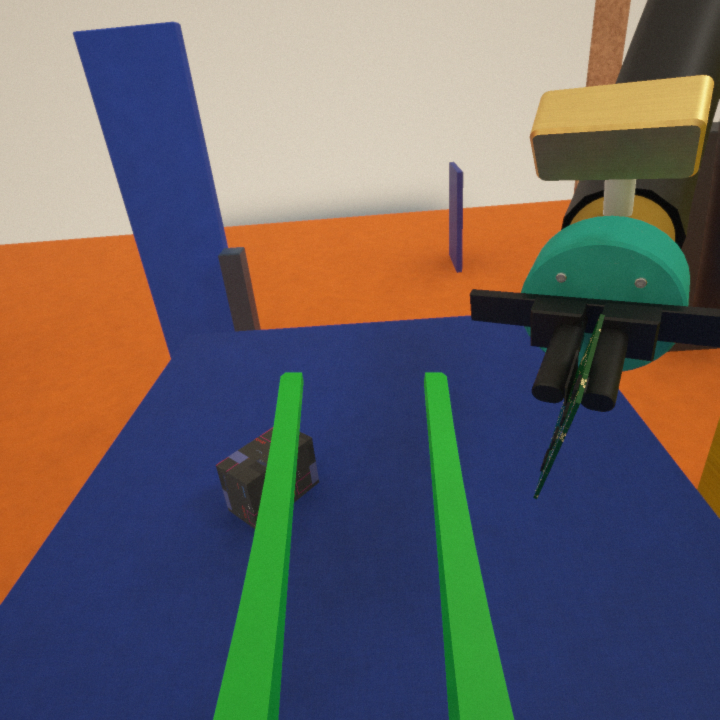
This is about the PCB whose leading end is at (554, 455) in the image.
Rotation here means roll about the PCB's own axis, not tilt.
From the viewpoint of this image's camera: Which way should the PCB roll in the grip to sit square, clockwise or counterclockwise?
counterclockwise
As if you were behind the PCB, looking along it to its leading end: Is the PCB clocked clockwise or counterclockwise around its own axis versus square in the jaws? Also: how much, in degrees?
counterclockwise, 13°
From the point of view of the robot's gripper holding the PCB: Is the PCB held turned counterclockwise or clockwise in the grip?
counterclockwise
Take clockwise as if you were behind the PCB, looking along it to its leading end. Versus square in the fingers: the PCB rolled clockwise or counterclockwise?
counterclockwise
